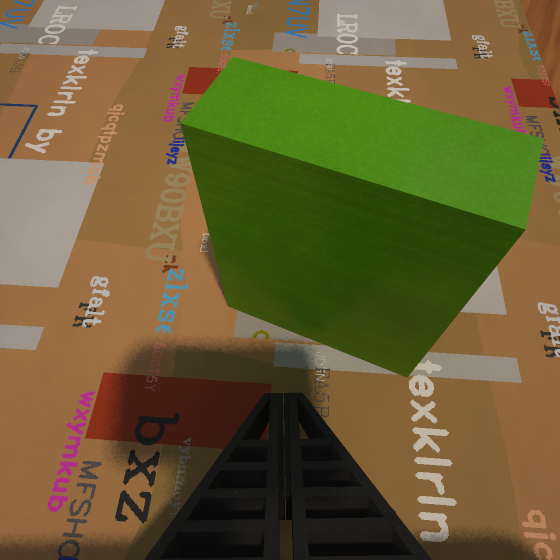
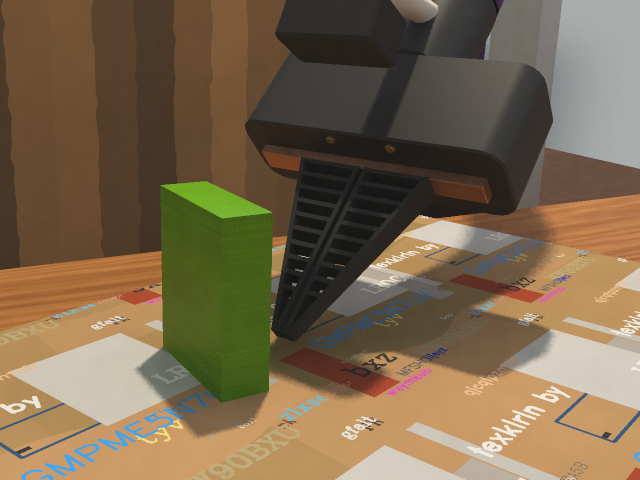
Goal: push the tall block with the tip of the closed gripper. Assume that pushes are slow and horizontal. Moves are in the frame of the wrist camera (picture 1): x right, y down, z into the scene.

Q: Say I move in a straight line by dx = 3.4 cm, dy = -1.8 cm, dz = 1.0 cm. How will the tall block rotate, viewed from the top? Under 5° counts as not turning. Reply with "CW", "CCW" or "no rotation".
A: CCW

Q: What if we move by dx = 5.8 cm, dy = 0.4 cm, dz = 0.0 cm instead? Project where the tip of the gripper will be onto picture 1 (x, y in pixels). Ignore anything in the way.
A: (488, 416)
